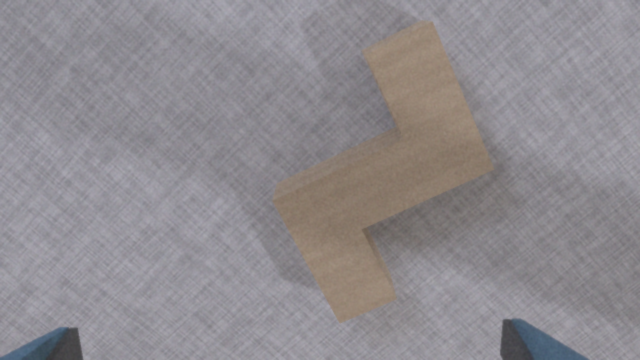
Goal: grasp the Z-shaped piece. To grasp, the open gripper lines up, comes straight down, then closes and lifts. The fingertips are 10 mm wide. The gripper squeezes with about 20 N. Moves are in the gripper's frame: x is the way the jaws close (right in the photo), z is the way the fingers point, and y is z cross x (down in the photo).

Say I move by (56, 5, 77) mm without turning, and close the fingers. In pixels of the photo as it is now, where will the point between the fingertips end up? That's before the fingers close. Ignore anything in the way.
(446, 235)

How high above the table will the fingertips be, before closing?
11 mm

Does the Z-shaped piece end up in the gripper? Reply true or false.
false

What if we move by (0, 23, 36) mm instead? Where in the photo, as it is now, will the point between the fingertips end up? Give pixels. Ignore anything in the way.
(299, 339)
